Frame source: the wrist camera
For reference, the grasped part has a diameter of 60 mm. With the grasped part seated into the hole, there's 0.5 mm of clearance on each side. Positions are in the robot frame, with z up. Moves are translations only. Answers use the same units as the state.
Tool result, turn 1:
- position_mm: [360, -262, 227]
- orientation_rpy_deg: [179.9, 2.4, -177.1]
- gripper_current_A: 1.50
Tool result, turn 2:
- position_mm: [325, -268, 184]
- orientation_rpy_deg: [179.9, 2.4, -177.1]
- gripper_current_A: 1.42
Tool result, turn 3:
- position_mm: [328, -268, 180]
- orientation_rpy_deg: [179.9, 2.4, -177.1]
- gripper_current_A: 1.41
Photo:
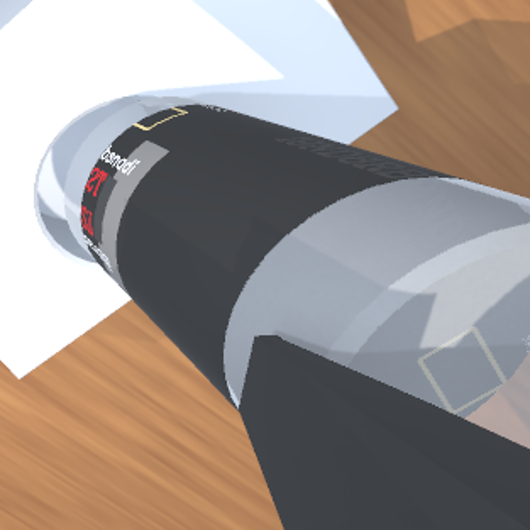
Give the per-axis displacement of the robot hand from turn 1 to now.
[-32, -6, -47]
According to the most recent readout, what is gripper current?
1.41 A
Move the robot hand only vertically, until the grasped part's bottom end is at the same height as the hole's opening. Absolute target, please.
[328, -268, 168]
